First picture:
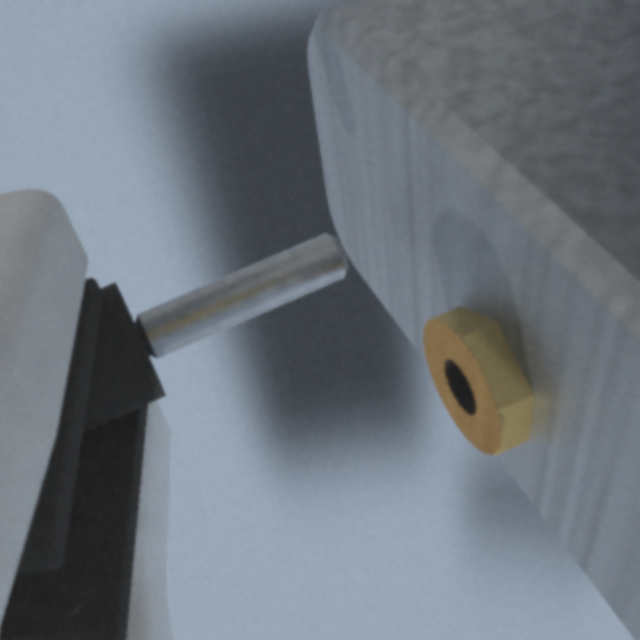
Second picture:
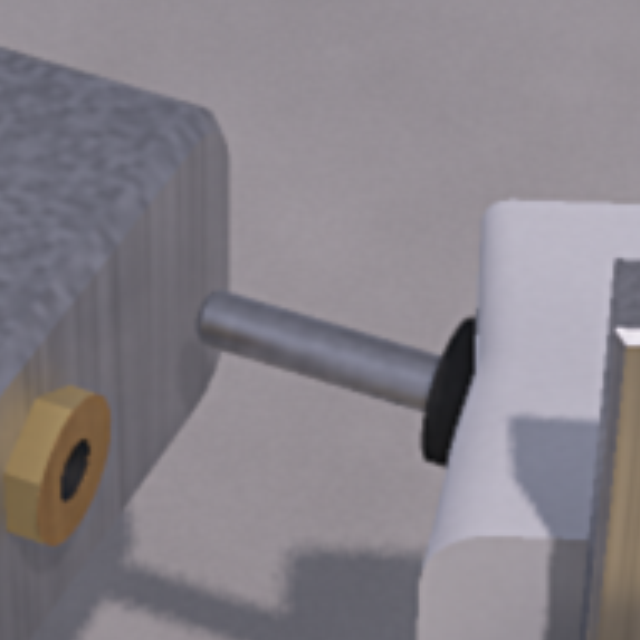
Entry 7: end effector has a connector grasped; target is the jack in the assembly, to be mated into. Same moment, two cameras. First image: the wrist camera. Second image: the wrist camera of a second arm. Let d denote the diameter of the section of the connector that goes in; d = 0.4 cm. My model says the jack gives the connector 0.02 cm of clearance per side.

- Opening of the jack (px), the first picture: [460, 387]
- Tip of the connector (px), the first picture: [340, 252]
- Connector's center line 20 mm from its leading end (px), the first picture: [118, 349]
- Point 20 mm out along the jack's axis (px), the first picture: [196, 504]
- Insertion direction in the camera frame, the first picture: [0.91, -0.40, 0.09]
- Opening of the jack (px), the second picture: [74, 470]
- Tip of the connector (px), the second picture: [204, 315]
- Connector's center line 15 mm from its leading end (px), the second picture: [408, 377]
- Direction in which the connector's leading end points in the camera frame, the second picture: [-0.90, -0.29, 0.32]
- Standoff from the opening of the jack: 1 mm
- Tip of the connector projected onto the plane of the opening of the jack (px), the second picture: [190, 310]
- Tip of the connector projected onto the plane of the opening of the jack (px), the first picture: [352, 248]
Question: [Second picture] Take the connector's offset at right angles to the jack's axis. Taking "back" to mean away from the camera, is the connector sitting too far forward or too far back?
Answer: too far back
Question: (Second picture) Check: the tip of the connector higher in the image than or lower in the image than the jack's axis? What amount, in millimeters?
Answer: Higher, 12 mm
